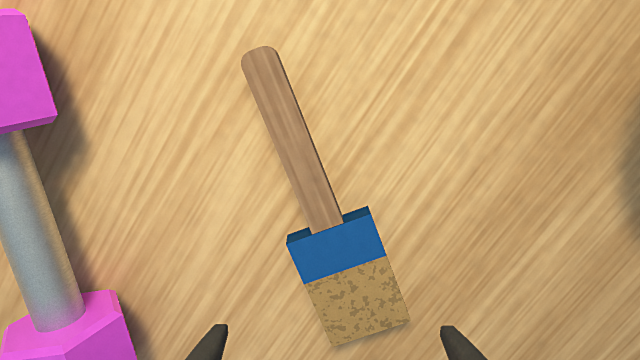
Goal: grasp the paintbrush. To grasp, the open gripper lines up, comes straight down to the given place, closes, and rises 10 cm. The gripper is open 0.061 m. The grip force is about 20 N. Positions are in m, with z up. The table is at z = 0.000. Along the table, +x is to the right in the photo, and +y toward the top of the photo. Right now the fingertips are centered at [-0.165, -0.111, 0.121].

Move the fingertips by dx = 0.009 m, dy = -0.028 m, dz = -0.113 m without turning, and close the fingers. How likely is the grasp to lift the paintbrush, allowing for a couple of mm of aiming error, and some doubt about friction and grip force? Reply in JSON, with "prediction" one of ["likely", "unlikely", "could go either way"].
{"prediction": "could go either way"}
